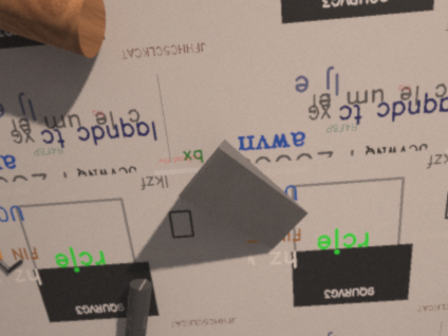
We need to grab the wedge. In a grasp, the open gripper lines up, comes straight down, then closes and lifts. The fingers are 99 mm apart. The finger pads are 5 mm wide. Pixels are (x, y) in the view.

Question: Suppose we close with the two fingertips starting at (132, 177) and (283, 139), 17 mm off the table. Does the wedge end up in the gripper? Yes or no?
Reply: No
